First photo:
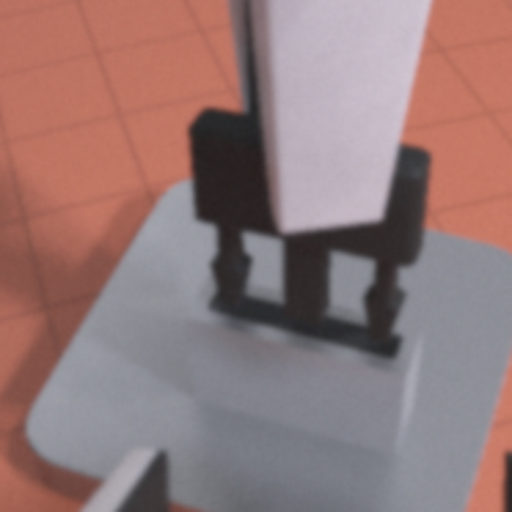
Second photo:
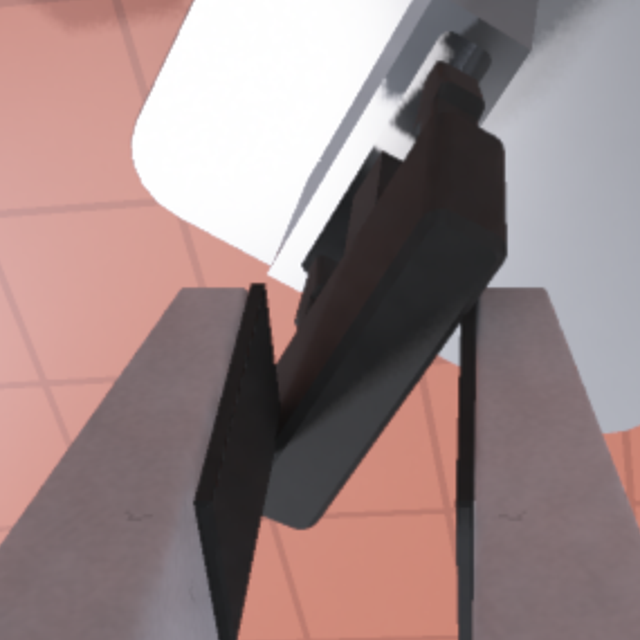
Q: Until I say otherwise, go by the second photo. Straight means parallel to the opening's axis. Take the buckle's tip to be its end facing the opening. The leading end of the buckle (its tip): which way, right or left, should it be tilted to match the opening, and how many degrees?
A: Right, 5°
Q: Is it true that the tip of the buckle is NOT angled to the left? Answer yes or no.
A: no
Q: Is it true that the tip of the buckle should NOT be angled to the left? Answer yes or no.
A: yes
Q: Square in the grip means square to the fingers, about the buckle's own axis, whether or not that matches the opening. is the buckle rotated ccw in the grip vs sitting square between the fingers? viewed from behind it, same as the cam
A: no
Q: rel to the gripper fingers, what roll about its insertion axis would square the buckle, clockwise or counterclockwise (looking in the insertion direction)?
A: counterclockwise
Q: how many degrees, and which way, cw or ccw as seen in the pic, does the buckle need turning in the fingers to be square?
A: 31° ccw
